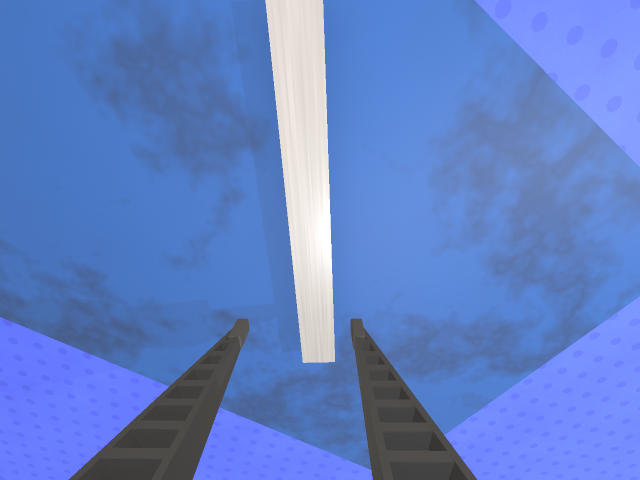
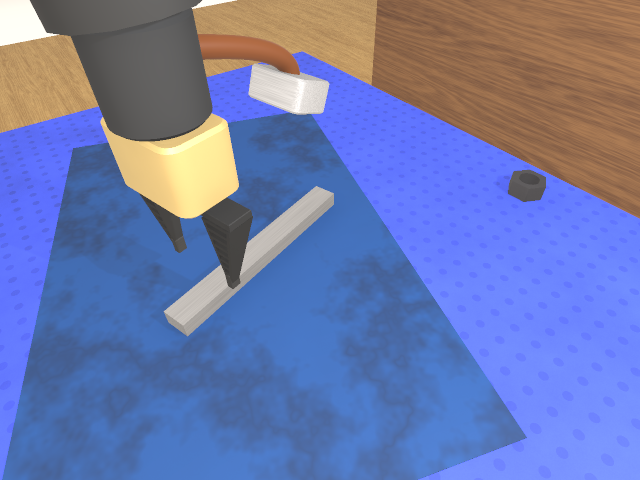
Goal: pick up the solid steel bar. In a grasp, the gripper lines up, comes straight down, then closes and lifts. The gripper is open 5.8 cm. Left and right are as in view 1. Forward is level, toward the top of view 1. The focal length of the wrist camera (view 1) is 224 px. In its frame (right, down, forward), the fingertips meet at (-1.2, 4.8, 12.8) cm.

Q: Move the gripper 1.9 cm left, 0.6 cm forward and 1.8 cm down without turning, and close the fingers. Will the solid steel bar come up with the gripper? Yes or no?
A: No

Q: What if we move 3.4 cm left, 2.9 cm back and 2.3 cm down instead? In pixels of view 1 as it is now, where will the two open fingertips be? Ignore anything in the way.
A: (217, 333) and (297, 333)
